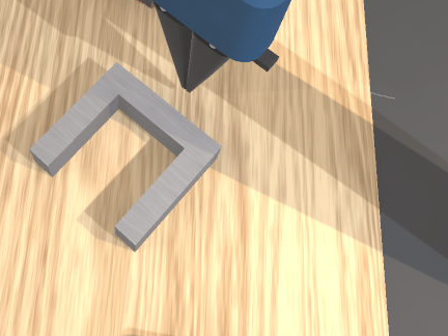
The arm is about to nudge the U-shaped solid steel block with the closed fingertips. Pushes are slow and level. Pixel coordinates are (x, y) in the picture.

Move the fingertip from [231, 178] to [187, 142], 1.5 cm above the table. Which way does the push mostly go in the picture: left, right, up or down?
left

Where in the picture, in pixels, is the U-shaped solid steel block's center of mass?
[134, 144]

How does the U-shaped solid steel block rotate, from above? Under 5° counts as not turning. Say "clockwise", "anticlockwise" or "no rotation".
anticlockwise
